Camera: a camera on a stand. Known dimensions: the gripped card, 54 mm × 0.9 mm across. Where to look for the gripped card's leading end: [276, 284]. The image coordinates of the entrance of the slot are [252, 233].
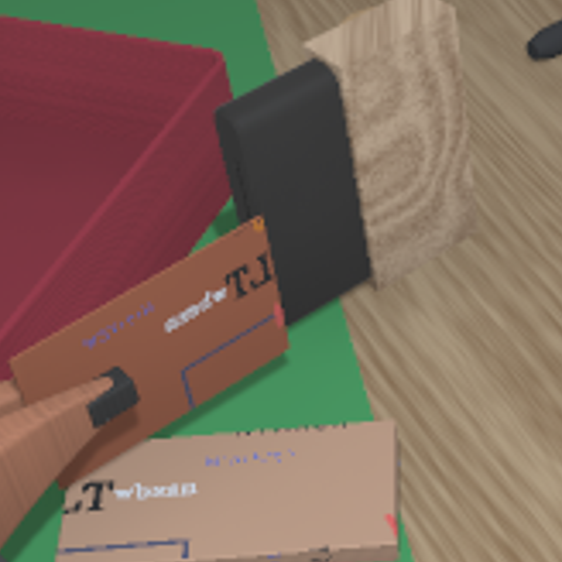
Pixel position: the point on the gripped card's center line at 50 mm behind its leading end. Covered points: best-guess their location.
[140, 365]
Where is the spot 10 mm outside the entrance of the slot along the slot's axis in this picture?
[226, 248]
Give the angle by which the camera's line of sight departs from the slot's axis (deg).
67°
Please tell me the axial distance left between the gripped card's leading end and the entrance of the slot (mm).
9.2 mm
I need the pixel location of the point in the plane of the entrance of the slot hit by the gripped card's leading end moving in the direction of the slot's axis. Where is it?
[300, 270]
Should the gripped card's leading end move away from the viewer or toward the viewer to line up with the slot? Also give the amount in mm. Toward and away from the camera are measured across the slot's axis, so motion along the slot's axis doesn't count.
Unclear from this view: somewhere between 15.0 mm away and 27.0 mm away. I'd look again from closer, or from another side.
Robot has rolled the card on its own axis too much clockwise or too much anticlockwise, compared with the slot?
clockwise
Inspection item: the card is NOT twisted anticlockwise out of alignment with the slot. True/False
True
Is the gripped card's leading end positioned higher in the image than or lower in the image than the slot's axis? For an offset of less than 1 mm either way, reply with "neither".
lower
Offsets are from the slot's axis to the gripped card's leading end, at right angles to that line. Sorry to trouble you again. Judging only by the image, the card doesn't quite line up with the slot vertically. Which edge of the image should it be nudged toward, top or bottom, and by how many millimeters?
Top, 16.4 mm
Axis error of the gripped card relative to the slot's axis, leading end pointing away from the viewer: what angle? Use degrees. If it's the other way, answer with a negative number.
-1
